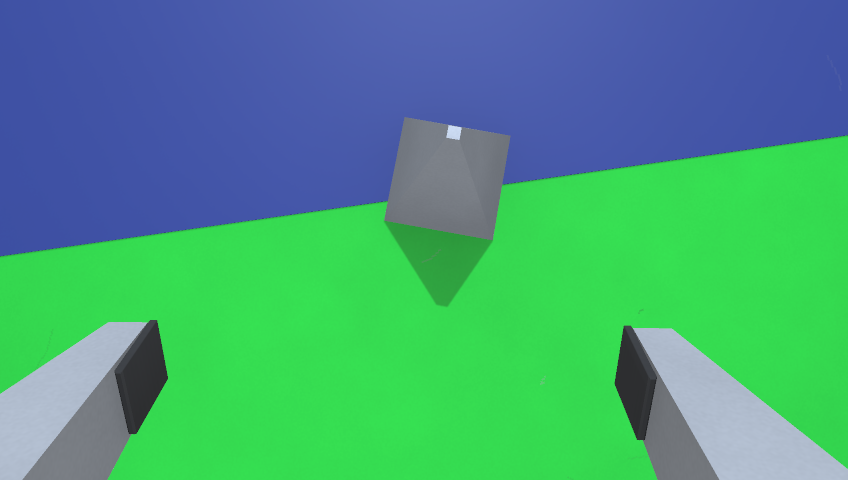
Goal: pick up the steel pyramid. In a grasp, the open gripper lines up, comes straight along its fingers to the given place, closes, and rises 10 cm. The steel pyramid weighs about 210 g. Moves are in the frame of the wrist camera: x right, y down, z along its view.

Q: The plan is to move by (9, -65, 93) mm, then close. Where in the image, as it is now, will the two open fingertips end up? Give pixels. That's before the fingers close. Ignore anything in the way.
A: (302, 100) and (562, 102)

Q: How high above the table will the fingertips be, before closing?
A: 24 mm

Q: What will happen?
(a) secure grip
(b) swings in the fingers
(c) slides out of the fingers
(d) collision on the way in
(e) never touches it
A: c
